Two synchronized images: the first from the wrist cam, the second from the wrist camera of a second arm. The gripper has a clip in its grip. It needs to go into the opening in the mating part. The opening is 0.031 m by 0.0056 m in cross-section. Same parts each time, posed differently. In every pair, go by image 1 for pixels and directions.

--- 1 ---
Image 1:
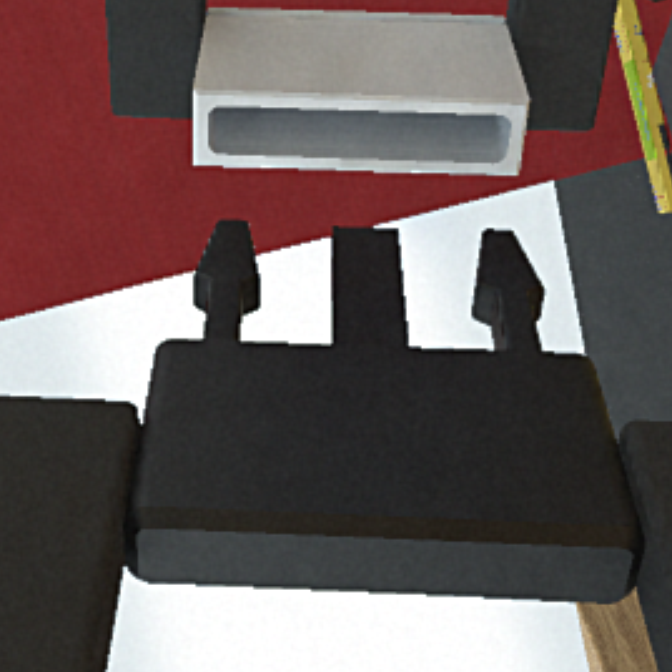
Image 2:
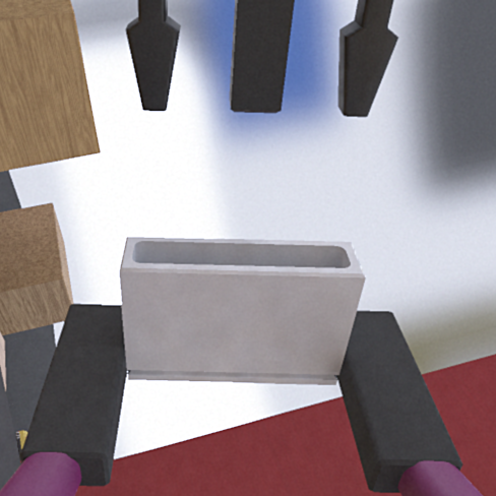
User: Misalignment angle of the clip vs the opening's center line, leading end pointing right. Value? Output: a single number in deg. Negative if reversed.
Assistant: 0
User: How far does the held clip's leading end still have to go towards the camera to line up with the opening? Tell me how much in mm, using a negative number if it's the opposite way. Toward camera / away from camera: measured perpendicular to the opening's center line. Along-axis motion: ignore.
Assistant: 0.0
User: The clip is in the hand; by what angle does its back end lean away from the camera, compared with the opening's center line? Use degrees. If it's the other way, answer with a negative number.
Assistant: 0
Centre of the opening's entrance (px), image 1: [358, 135]
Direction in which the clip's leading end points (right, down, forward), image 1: [0.05, -0.56, 0.83]

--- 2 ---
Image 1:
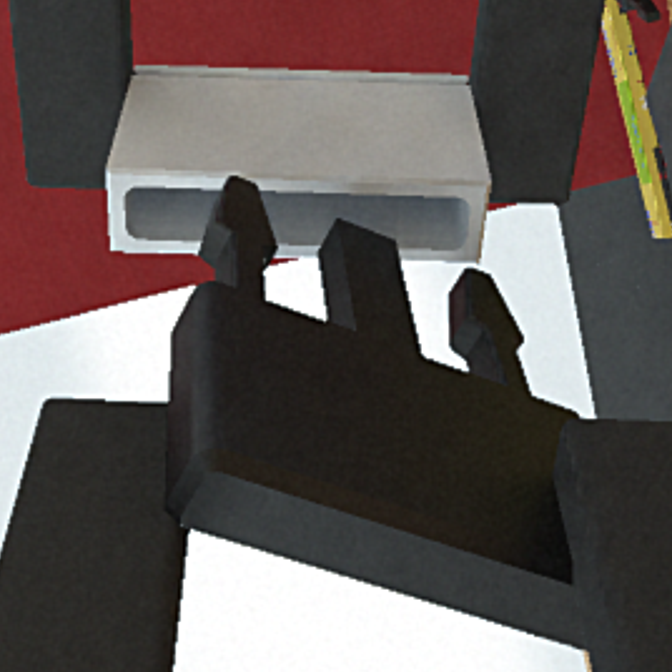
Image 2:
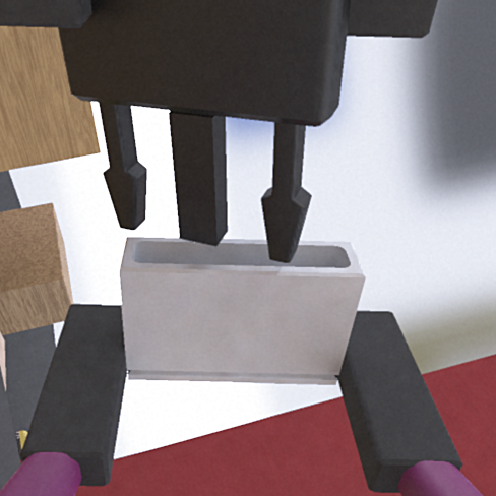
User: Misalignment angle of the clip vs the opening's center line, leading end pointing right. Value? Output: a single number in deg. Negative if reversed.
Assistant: -4
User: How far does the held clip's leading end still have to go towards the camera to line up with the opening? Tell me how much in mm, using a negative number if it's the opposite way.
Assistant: 1.5
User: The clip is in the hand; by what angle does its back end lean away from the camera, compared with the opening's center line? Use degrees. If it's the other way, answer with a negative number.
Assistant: 0
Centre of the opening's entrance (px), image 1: [295, 218]
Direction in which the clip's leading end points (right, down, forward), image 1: [-0.03, -0.56, 0.82]

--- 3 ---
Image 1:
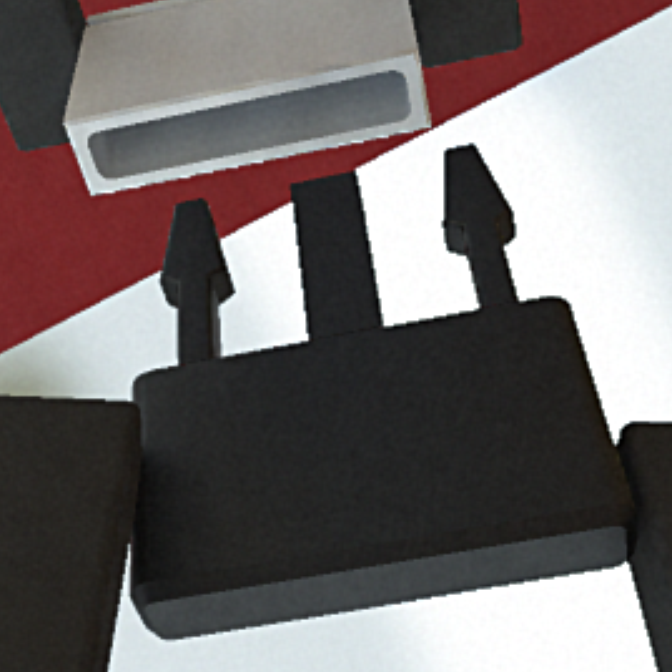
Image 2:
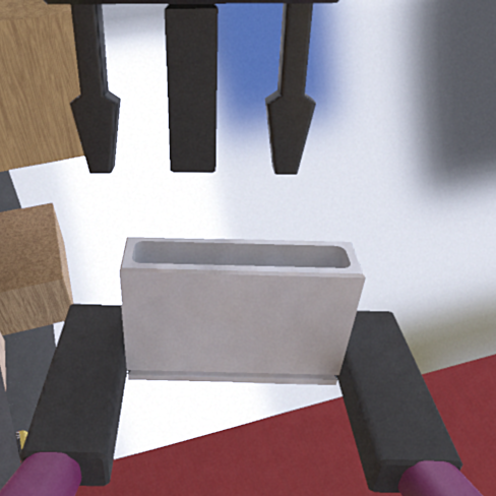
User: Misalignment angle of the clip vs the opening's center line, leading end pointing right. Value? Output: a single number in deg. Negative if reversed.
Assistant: -3
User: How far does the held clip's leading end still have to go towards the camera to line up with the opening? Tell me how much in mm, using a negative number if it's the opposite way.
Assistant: -1.1
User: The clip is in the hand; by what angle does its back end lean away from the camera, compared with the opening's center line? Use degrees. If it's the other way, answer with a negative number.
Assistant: 7
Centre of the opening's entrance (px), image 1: [247, 126]
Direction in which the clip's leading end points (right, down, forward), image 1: [-0.05, -0.71, 0.70]

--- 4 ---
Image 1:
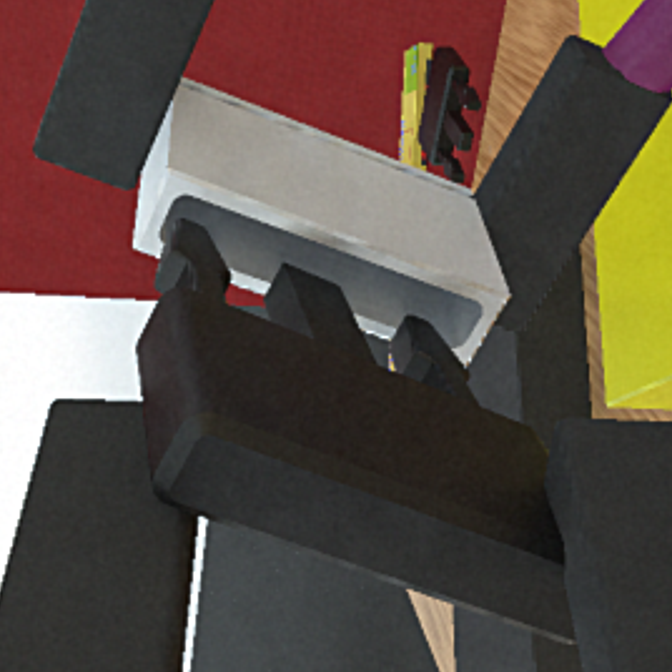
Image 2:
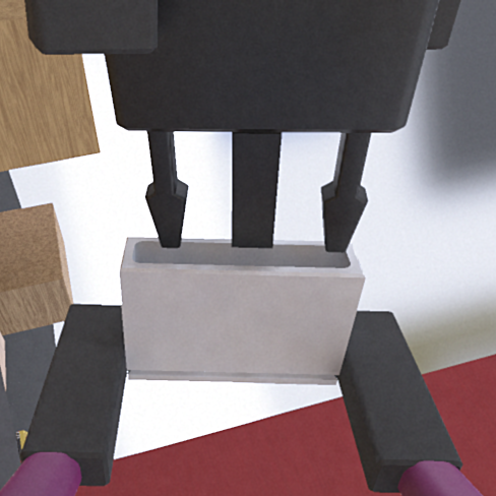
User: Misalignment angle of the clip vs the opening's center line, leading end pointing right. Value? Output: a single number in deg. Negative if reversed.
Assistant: -7
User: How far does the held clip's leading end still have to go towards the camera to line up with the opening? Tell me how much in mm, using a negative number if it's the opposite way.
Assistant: 0.7
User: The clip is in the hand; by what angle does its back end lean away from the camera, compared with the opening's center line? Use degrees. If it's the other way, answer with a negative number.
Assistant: -5
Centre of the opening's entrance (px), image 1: [324, 274]
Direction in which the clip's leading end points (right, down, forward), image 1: [-0.13, -0.42, 0.90]

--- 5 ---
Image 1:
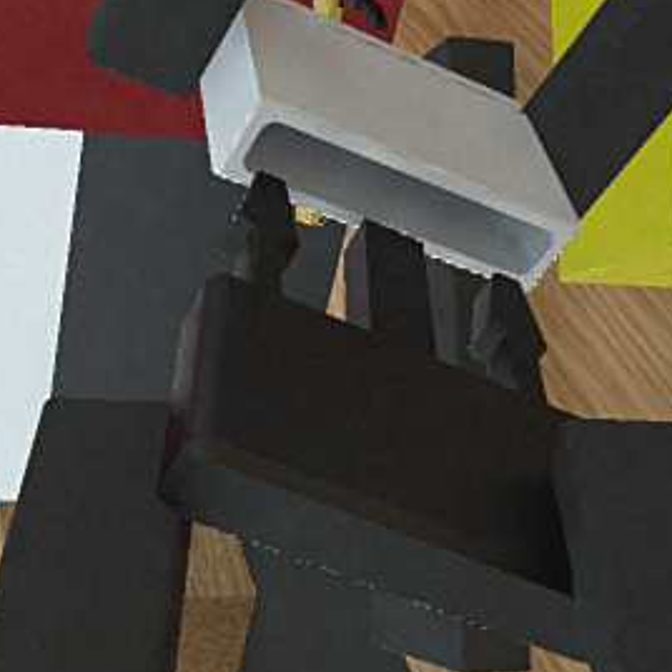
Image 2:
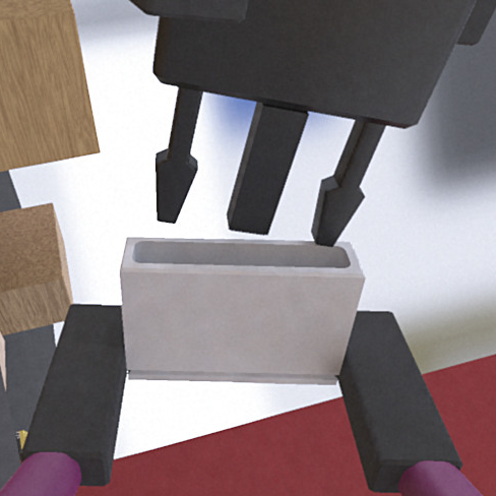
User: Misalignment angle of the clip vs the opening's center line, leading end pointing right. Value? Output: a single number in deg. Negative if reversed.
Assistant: 6
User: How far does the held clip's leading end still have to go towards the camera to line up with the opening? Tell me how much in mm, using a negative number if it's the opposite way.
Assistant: 1.8
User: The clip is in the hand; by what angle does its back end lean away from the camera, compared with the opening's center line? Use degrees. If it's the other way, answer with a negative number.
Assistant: -8
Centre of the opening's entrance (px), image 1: [404, 203]
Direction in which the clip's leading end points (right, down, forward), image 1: [0.05, -0.56, 0.83]

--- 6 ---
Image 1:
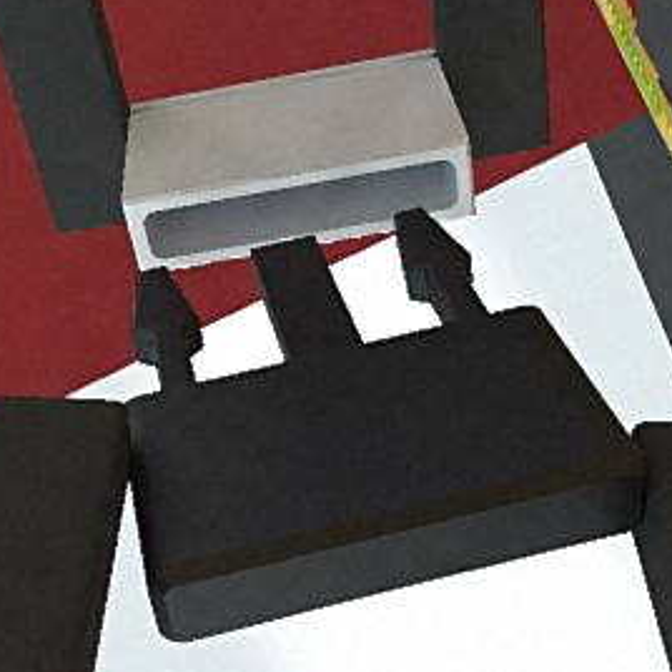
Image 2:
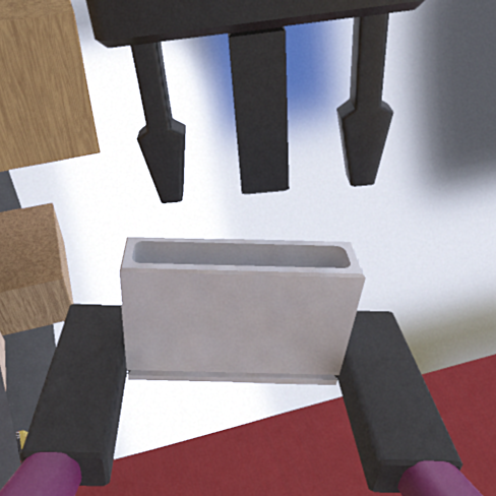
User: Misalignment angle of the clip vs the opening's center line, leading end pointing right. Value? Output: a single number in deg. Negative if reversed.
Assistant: -9
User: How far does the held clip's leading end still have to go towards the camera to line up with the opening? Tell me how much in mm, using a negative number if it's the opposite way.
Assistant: -2.3
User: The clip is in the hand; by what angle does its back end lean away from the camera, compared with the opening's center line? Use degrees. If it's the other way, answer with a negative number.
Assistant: -1
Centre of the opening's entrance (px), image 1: [300, 210]
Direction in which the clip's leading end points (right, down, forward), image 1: [-0.18, -0.52, 0.84]
